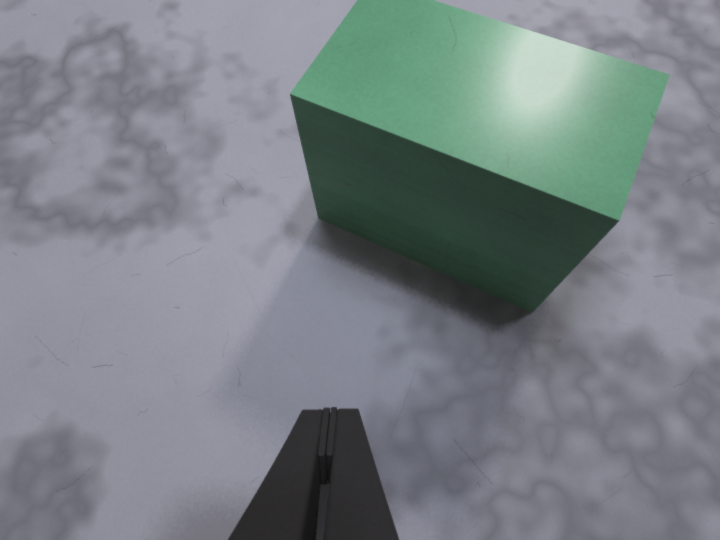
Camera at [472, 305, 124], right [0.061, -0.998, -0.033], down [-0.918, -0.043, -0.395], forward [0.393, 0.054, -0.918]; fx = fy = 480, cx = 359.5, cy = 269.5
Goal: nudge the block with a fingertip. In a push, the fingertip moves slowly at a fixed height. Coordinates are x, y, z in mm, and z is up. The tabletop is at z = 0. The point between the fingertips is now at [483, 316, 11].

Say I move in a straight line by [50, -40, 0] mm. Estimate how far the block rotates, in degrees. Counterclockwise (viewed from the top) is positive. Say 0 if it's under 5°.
23
